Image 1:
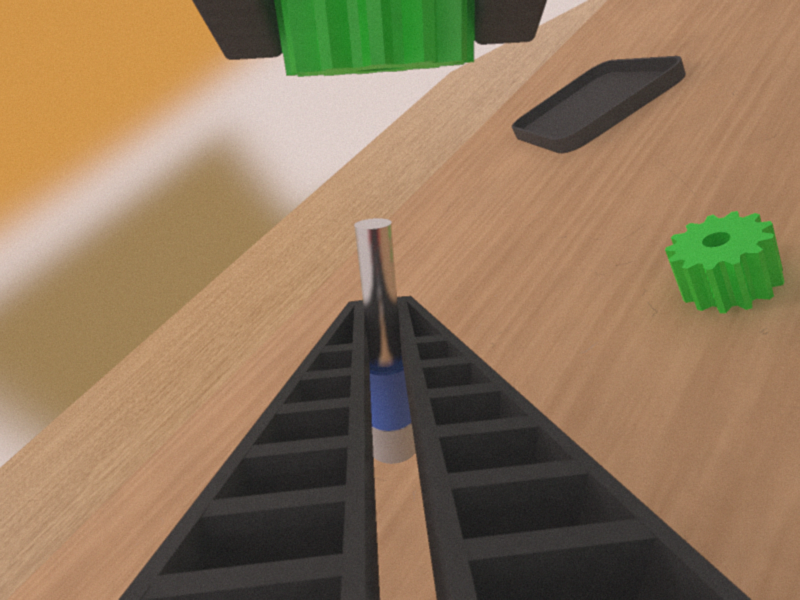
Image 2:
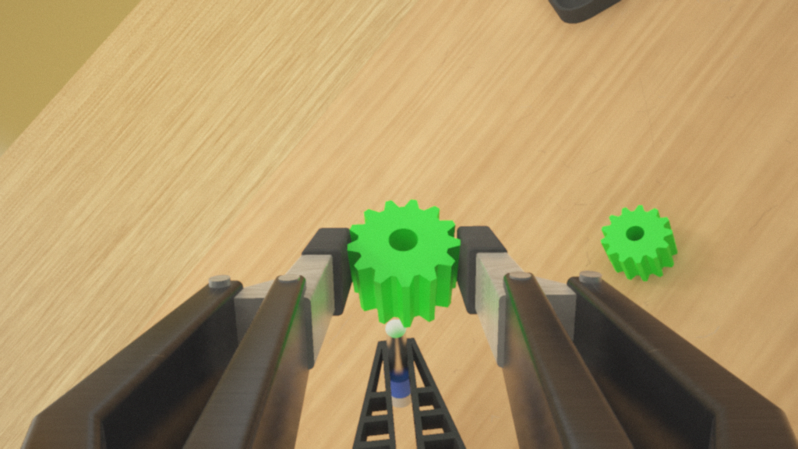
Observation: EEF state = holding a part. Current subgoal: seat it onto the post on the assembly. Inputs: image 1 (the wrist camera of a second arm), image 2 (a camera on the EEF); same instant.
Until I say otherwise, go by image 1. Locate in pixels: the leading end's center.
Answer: (380, 69)
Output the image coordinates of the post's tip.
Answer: (372, 223)
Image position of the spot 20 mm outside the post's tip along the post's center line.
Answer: (363, 123)
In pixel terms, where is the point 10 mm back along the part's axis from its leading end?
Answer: (375, 6)
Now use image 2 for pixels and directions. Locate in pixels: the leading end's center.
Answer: (404, 282)
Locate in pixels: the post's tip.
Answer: (395, 328)
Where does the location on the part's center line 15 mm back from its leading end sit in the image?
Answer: (403, 255)
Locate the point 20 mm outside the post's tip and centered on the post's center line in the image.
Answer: (393, 300)
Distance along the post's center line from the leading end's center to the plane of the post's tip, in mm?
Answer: 29 mm
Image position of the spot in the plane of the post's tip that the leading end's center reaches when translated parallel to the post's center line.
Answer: (406, 325)
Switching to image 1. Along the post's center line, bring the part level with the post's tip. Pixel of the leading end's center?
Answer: (391, 221)
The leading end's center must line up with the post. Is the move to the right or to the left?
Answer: left
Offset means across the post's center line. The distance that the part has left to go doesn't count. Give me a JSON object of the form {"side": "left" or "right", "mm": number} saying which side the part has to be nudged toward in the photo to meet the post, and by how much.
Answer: {"side": "left", "mm": 4}
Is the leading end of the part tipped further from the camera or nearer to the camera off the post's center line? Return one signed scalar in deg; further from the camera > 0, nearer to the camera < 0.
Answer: 0
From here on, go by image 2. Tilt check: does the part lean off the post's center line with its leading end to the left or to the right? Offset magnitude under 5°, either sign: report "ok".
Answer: ok
